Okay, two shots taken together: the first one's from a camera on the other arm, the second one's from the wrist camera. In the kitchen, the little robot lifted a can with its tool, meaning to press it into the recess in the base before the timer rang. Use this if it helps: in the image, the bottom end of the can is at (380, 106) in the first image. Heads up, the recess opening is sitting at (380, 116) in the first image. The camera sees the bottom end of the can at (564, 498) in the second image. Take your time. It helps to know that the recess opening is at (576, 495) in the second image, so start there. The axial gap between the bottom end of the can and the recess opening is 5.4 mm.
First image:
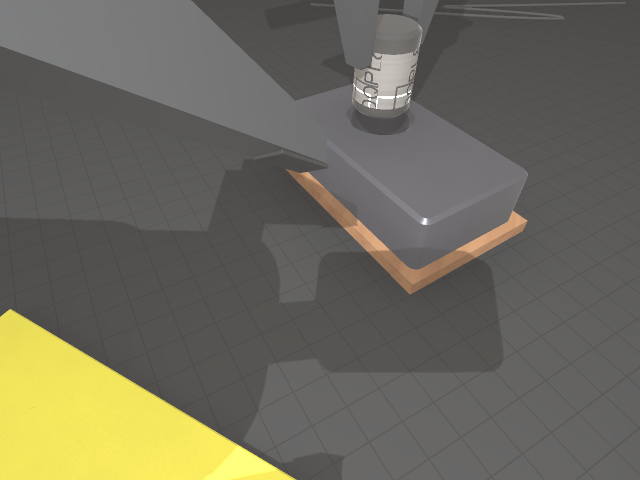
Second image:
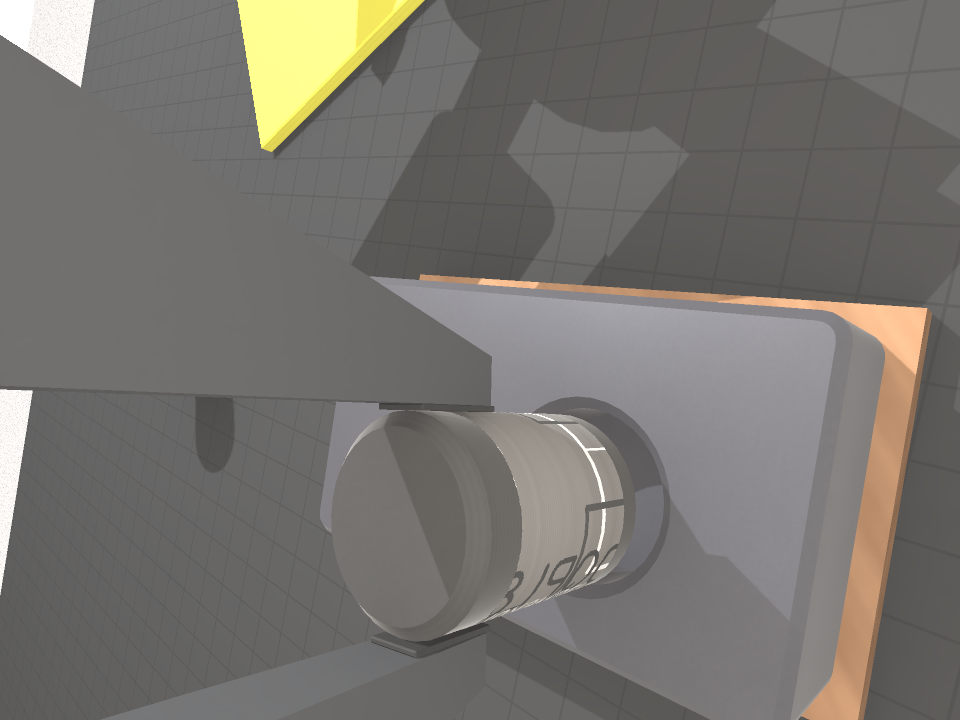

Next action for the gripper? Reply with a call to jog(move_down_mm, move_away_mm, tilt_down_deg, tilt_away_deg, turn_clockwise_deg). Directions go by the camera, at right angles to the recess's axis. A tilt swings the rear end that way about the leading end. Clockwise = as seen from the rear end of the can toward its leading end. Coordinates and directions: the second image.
jog(-0.2, 1.0, 0, 0, 0)

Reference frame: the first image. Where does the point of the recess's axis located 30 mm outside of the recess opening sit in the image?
(387, 57)

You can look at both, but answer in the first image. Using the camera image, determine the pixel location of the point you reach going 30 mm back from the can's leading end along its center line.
(387, 45)

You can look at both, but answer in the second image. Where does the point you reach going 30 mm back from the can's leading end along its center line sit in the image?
(443, 516)

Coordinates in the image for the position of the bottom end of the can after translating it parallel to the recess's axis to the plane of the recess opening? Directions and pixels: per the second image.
(581, 496)

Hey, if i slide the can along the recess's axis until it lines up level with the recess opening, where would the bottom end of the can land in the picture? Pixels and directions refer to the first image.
(379, 115)
